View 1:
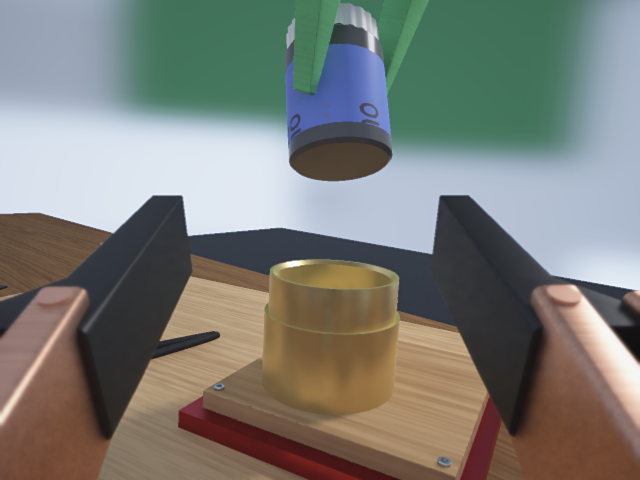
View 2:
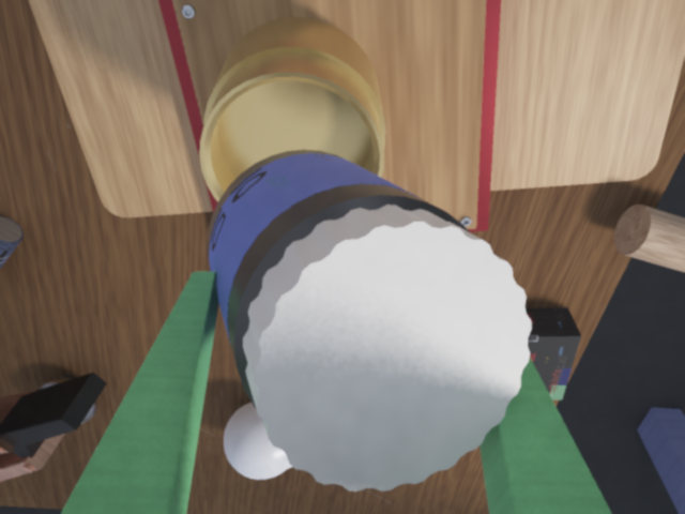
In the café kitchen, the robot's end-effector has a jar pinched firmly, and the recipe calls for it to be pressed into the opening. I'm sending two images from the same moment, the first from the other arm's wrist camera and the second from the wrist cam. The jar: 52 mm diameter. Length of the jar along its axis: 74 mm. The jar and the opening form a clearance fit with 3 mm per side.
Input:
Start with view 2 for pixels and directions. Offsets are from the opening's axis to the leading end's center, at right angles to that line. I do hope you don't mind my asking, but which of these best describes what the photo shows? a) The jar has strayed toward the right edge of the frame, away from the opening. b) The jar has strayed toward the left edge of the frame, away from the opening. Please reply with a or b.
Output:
a

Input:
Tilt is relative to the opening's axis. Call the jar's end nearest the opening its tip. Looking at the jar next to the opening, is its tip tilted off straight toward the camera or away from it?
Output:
Its tip is tilted off away from the camera.

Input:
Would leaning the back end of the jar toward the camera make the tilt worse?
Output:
Yes

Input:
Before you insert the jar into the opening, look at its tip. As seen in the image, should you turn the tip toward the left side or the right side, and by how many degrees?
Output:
The right side, 13.5 degrees

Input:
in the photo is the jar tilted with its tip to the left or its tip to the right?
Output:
left

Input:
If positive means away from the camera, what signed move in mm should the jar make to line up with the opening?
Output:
+4.0 mm

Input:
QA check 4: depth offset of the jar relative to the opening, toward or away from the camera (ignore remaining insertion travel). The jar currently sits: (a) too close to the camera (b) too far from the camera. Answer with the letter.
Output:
a

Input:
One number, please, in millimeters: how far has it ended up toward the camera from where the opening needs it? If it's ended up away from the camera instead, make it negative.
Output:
+4.0 mm
